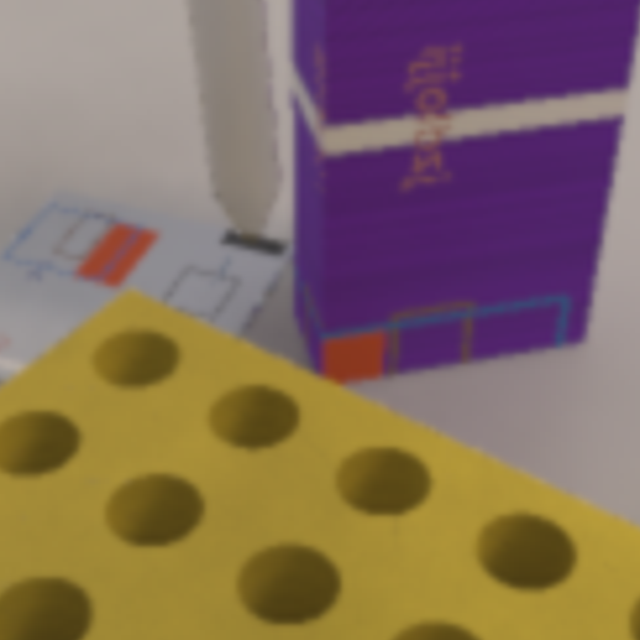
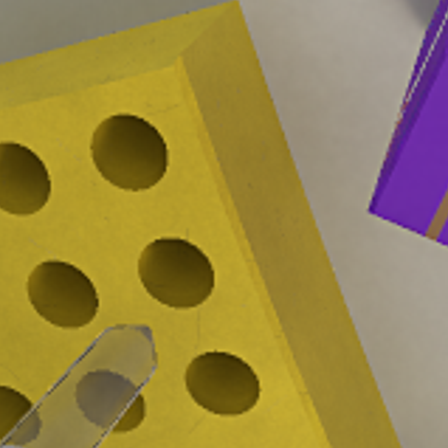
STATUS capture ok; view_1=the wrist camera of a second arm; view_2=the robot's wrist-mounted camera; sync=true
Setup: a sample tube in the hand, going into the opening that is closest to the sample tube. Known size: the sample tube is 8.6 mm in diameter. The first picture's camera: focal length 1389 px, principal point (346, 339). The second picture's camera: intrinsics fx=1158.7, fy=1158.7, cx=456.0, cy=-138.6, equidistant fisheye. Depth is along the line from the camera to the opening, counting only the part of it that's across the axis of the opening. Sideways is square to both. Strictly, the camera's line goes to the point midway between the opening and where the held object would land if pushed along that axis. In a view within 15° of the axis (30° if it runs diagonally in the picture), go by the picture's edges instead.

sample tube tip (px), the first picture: (252, 237)
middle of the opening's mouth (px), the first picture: (254, 416)
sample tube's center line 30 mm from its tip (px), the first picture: (227, 17)
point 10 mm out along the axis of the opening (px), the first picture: (252, 361)
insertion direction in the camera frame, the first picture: [-0.02, 0.76, 0.65]
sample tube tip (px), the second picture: (144, 332)
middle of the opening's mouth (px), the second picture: (175, 273)
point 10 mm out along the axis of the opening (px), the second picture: (157, 302)
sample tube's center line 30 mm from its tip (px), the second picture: (59, 435)
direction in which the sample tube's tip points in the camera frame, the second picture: [0.08, -0.02, 1.00]
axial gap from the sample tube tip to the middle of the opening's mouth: 26 mm
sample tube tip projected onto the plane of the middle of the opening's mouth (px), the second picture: (195, 251)
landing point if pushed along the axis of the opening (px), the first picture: (257, 389)

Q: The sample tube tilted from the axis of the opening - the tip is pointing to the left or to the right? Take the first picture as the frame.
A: right

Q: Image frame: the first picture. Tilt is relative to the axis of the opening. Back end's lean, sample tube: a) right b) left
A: b

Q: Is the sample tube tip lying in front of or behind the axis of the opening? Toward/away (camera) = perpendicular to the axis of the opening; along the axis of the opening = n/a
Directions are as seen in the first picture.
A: behind

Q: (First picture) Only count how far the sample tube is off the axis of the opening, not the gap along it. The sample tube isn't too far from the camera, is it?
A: Yes, it is.
